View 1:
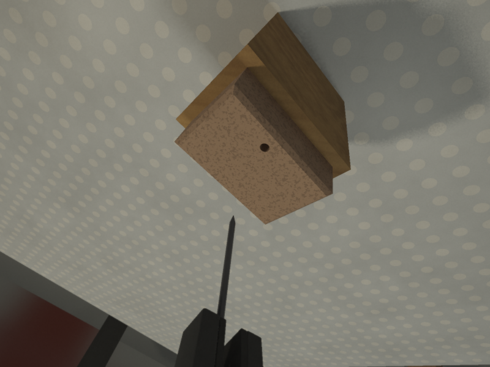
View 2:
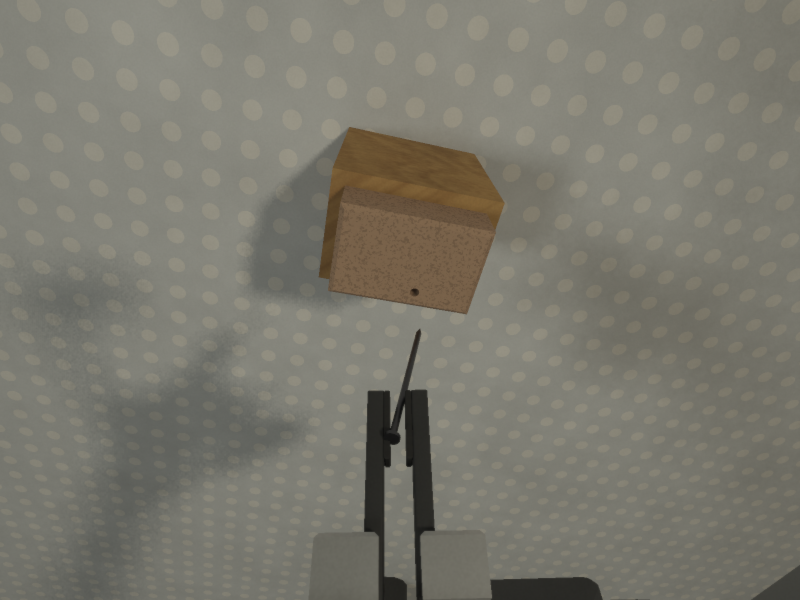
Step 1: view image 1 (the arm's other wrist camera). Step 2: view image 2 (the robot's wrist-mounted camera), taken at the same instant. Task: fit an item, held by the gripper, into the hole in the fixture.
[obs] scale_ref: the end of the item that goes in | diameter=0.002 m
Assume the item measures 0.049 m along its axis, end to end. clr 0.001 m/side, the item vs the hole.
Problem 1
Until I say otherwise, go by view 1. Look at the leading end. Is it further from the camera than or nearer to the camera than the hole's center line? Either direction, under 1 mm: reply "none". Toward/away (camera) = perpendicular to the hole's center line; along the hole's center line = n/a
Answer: further
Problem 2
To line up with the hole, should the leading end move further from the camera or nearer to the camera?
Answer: nearer
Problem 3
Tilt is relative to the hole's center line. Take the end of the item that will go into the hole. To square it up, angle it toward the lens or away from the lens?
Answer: Away from the lens
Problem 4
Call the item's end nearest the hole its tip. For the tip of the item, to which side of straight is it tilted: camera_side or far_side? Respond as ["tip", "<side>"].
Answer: ["tip", "camera_side"]
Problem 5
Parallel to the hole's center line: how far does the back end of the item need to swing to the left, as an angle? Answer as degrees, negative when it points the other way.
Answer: 11
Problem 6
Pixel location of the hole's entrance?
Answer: (264, 147)
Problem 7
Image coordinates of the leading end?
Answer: (233, 215)
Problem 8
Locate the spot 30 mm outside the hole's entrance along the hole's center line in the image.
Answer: (247, 197)
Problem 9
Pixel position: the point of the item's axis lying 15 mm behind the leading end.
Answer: (227, 258)
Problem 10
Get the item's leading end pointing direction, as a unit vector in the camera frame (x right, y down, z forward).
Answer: [0.07, -0.73, 0.68]
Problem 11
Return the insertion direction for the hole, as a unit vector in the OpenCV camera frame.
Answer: [0.24, -0.63, 0.74]
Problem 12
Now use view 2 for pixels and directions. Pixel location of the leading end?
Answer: (419, 328)
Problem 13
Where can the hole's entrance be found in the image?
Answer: (414, 292)
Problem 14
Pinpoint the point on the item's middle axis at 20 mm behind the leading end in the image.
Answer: (410, 365)
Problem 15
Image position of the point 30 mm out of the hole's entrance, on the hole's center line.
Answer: (418, 335)
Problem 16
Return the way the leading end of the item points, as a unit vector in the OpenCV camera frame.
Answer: [0.18, -0.52, 0.83]
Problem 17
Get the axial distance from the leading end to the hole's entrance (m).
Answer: 0.0341
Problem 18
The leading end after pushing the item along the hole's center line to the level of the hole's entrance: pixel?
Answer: (415, 279)
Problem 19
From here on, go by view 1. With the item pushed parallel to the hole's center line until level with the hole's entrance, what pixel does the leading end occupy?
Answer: (255, 156)
